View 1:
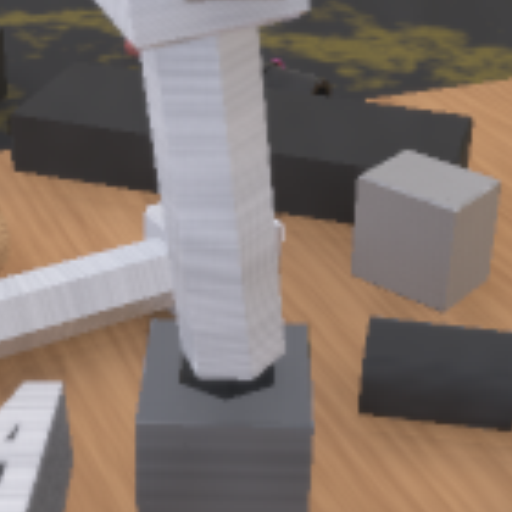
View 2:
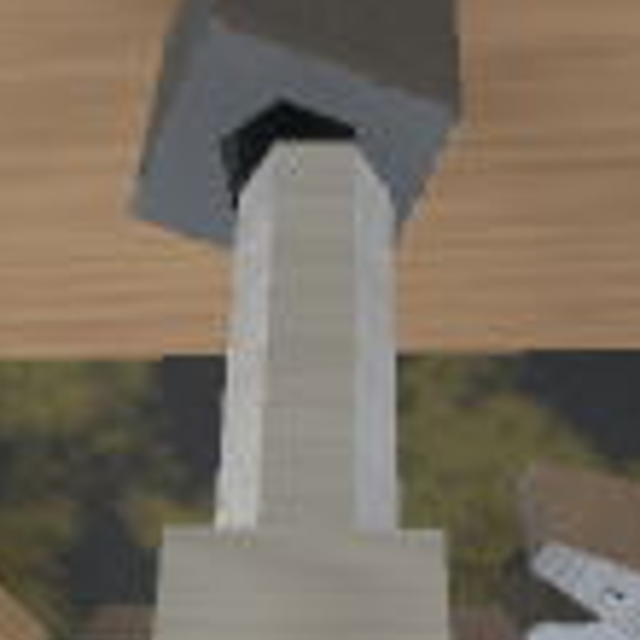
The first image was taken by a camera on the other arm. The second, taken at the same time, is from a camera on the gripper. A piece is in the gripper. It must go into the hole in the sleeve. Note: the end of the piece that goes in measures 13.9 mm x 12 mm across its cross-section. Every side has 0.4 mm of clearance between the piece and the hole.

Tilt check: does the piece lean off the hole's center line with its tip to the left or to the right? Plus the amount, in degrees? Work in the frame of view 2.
Left, 1 degree
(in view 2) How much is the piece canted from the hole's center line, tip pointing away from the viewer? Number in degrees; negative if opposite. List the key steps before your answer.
If it were straight, the piece would be seen about 32° from end-on
It's seen about 39° from end-on
Its rear end leans 39 - 32 = 7° away from the viewer, so its tip points toward the viewer
Answer: -7
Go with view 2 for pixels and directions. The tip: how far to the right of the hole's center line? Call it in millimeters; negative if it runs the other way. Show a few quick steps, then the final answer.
Tip at (315, 194), hole at (292, 168)
Gap along the axis ≈ 4.3 mm
Pushed straight in, it lands at (316, 170)
Its miss has a component of 24.5 px to the right
Scale that way ≈ 10.7 px/mm
Offset = 24.5 / 10.7 = 2.3 mm
Answer: 2.3
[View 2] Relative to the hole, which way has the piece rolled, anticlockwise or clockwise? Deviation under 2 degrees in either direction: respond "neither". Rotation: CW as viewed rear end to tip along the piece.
Anticlockwise
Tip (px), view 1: (233, 350)
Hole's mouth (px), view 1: (227, 368)
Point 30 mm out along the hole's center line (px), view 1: (232, 166)
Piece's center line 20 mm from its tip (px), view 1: (218, 220)
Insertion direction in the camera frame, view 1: [-0.04, 0.88, 0.48]
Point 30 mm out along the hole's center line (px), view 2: (277, 361)
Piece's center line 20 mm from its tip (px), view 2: (311, 345)
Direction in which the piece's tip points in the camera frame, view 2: [0.02, -0.71, 0.70]
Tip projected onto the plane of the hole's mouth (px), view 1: (232, 377)
